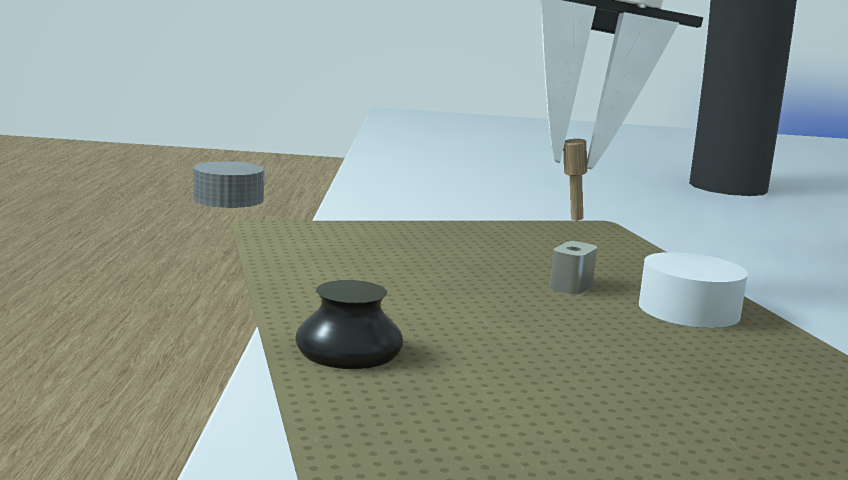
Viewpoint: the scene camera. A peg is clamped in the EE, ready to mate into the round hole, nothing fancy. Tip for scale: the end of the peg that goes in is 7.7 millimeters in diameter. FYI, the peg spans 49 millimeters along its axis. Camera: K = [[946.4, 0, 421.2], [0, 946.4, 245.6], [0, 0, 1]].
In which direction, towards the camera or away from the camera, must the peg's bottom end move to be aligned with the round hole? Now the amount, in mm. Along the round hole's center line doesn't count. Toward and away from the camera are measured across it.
Hard to tell from this view: probably between 5 mm towards and 6 mm away. A closer look or another angle would help.

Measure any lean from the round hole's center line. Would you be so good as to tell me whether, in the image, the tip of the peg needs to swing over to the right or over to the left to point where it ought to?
It needs to swing 7.9° over to the left.

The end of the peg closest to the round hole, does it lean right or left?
It leans right.

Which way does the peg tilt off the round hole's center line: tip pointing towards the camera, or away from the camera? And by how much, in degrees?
Away, 4.6°

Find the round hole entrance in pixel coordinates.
(573,248)

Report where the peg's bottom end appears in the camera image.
(577,218)

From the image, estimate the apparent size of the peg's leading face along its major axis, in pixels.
13 px

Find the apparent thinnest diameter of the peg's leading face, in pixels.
4 px

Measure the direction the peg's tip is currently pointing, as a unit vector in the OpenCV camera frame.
[0.09, 0.94, 0.32]

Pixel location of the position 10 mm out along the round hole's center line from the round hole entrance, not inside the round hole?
(575,233)

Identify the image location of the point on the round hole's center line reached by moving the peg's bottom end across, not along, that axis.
(577,218)

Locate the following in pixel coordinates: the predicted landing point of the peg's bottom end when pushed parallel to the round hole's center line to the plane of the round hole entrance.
(573,248)
